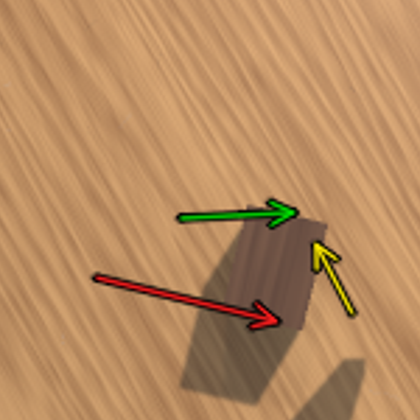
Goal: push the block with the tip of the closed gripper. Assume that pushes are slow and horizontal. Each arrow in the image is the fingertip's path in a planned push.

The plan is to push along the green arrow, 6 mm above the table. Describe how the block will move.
It slides, and turns clockwise by about 45° (seen from above).
